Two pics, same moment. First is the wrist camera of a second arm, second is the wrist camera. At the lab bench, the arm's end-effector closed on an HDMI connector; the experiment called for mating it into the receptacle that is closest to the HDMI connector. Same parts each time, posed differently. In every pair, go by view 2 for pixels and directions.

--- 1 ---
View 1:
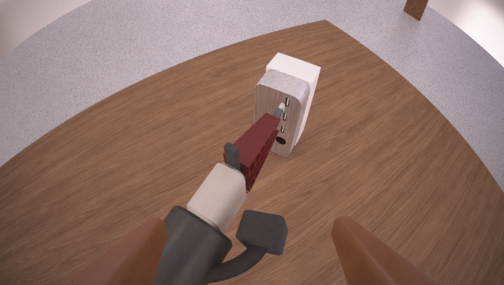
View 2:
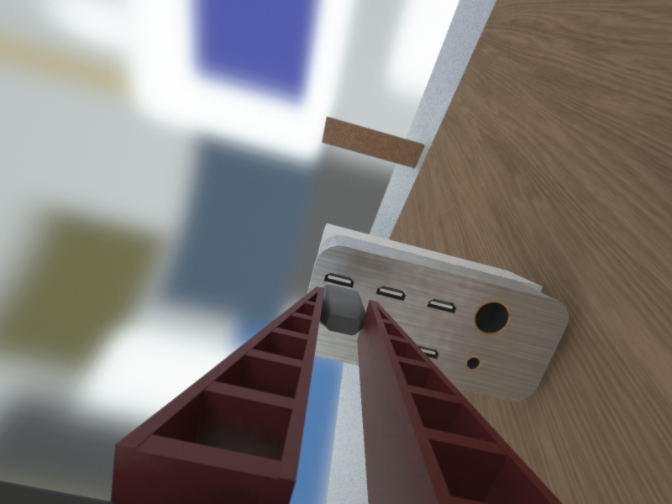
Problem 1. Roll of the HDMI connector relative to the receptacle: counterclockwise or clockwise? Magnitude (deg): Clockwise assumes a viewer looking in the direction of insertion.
0.0°
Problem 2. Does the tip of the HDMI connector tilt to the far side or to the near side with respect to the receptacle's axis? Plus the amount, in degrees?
0.7° to the near side
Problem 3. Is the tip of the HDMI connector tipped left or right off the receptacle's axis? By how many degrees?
2.6° left
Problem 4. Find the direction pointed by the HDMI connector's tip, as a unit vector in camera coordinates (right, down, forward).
[-0.05, -0.23, 0.97]
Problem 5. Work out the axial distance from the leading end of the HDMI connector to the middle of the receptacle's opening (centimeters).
0.92

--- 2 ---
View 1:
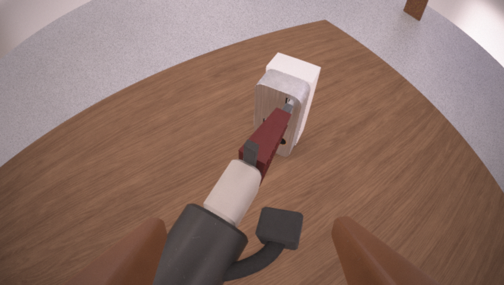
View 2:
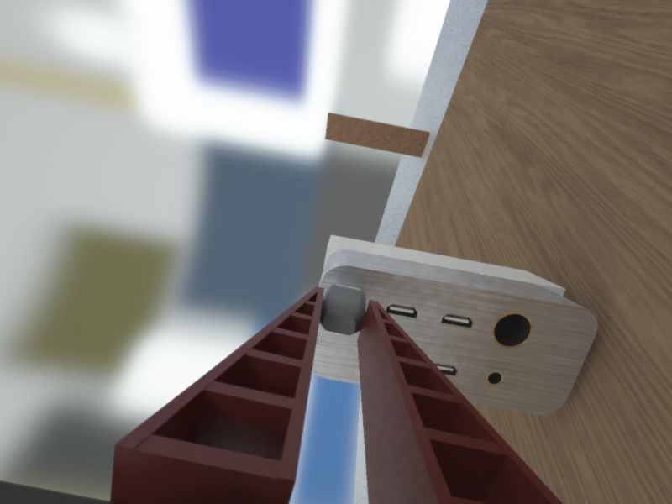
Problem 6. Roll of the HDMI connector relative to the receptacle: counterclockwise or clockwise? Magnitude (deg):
0.2° counterclockwise
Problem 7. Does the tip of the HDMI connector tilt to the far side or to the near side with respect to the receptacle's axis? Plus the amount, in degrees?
1.0° to the far side
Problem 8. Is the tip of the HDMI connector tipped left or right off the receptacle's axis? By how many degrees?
5.4° right
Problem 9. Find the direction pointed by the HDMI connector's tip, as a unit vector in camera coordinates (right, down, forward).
[0.11, -0.22, 0.97]
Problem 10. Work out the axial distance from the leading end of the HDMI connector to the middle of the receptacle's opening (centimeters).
0.08

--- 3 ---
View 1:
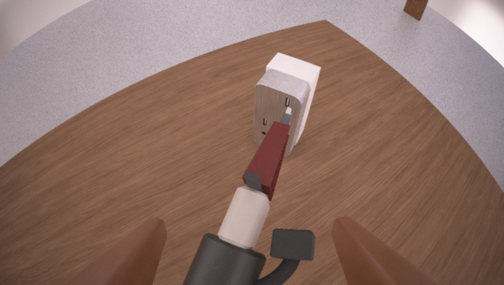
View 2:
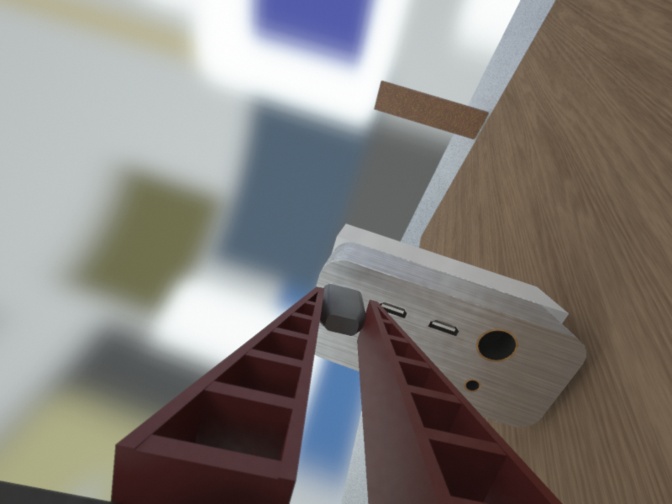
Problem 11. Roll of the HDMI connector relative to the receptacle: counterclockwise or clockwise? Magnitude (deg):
2.2° counterclockwise
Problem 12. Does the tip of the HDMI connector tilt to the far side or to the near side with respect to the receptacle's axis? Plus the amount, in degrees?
7.4° to the far side
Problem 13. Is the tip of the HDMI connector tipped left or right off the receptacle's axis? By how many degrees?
7.5° left
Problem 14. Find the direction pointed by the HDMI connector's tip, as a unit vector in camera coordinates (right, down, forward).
[0.00, -0.24, 0.97]
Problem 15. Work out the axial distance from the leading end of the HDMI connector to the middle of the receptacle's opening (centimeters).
1.14

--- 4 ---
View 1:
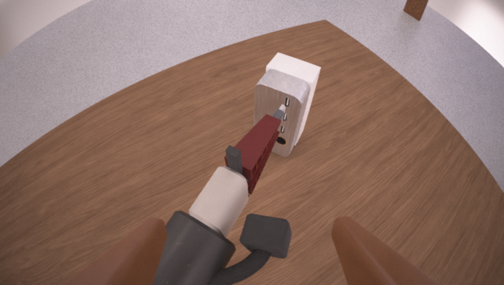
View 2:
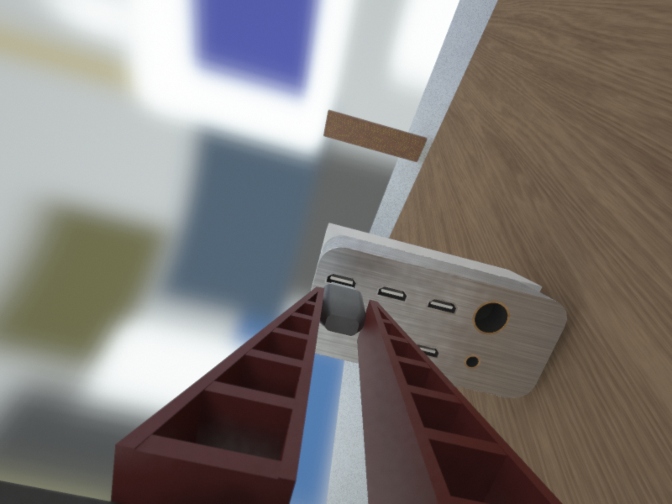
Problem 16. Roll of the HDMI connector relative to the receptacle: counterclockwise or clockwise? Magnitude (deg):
0.0°
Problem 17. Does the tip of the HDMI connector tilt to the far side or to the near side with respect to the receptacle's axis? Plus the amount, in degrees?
0.0°
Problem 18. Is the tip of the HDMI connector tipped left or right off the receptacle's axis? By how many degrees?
0.0°
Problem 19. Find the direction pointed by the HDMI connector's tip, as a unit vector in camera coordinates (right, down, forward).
[0.00, -0.24, 0.97]
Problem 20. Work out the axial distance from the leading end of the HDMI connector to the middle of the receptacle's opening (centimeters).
1.16

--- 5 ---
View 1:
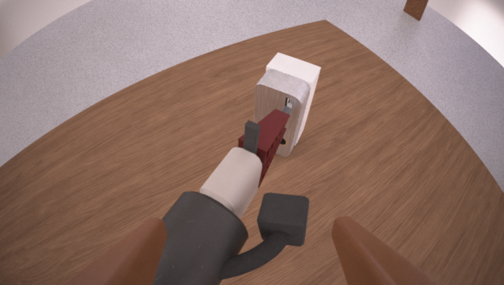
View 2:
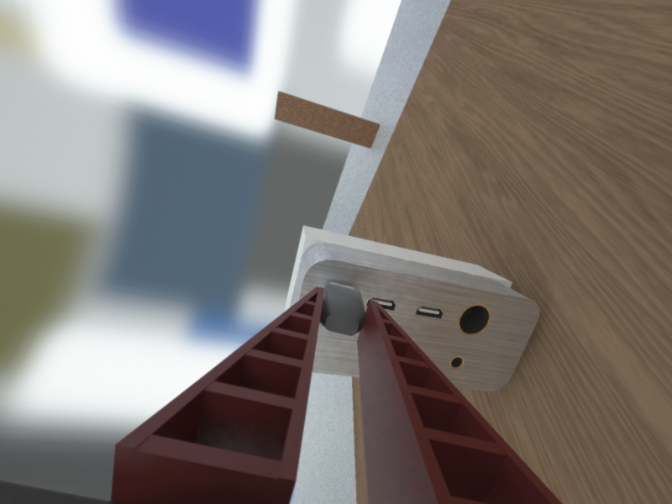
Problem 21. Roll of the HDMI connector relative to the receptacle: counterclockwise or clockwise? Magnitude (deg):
0.0°
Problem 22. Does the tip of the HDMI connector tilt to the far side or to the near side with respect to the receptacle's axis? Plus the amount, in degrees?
5.4° to the far side
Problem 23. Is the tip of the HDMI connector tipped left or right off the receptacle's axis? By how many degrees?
7.9° right
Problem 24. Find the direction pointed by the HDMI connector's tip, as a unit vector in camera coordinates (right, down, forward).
[0.00, -0.24, 0.97]
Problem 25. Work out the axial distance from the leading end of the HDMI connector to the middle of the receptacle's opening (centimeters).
0.24
